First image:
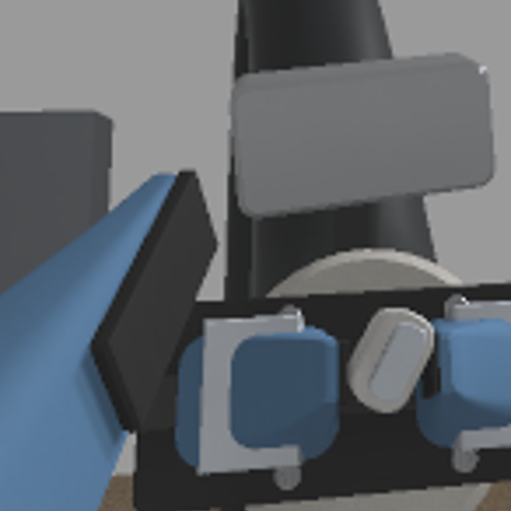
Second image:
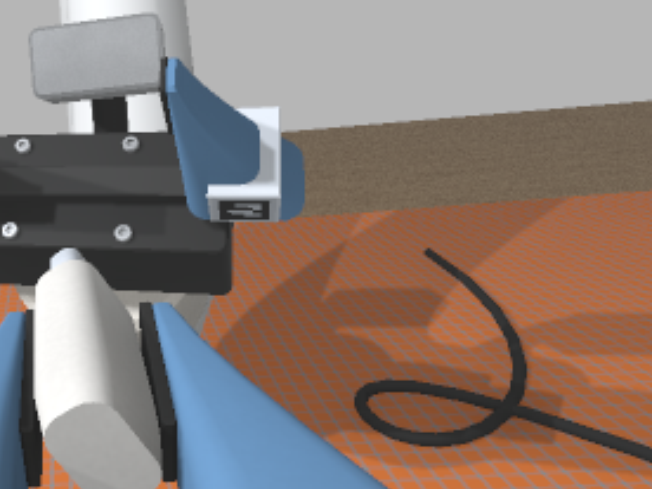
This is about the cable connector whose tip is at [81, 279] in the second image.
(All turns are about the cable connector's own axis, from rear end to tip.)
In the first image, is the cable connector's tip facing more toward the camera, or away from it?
Toward
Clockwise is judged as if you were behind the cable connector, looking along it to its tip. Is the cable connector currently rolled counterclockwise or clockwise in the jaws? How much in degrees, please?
Counterclockwise, 30 degrees
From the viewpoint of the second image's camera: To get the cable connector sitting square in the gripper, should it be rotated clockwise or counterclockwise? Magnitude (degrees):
Clockwise, 30 degrees
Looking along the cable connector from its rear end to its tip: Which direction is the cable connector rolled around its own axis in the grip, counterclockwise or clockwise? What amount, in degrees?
Counterclockwise, 30 degrees
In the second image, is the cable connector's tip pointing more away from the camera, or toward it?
Away
